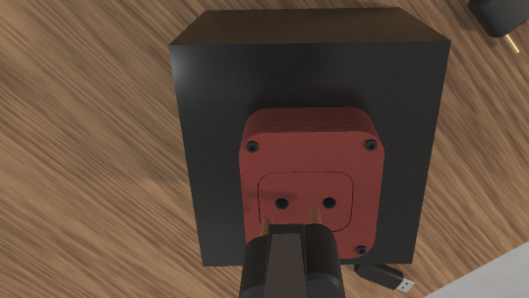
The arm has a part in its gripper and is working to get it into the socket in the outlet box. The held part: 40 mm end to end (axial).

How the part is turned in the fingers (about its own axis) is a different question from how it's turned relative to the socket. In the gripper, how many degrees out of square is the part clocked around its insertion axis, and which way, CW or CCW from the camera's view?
17.5° CCW
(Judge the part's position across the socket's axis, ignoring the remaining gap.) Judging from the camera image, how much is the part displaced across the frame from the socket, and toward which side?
6.1 mm toward the left
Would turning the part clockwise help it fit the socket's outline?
Yes.
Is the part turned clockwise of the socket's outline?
No.
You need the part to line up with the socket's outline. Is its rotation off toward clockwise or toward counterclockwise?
It's off toward counterclockwise.
